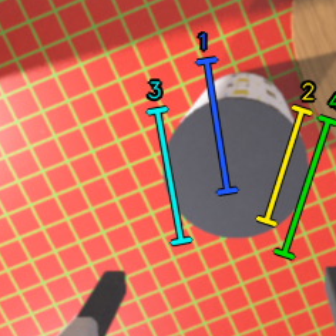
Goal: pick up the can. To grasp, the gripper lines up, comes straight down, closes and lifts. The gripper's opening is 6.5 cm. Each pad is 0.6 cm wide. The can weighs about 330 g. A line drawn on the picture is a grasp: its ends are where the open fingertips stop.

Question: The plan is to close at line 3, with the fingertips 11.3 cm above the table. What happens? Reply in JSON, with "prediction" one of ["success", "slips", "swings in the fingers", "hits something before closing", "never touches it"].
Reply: {"prediction": "slips"}
